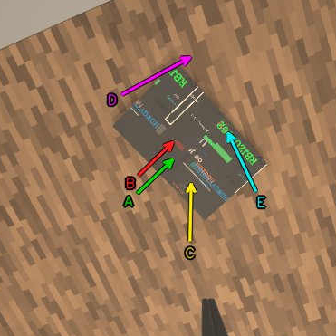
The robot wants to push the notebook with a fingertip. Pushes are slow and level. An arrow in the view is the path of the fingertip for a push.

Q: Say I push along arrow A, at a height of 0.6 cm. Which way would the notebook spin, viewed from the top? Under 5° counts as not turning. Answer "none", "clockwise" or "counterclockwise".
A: none
